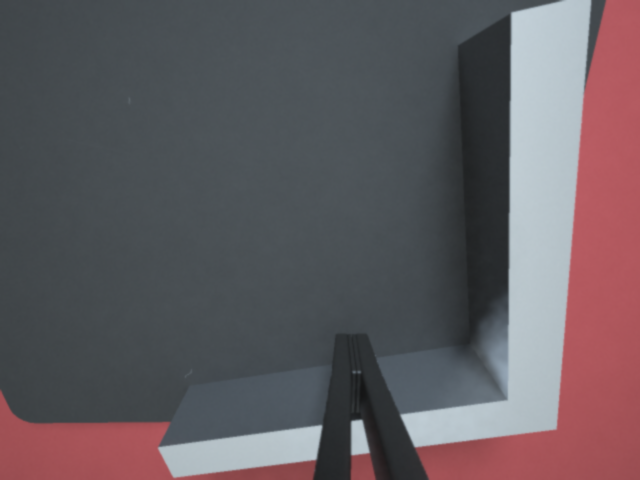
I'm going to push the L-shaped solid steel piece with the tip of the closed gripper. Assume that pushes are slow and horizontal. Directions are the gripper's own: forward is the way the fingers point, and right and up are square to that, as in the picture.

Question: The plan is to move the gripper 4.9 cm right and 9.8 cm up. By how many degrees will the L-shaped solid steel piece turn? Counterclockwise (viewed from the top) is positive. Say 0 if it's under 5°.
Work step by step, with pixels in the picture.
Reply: The push goes from [351, 352] to [531, 71].
In the picture, it goes mostly up.
The center of mass is at [411, 336].
The push's line passes left of the center of mass.
Pushing up, left of the center of mass, turns it clockwise.
Answer: -10

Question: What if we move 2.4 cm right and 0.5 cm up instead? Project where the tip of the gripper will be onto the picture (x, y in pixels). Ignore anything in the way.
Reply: [412, 341]

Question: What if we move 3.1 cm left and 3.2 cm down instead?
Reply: [276, 413]

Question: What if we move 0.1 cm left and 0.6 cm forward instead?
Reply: [348, 342]

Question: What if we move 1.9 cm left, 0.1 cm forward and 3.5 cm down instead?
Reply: [306, 415]
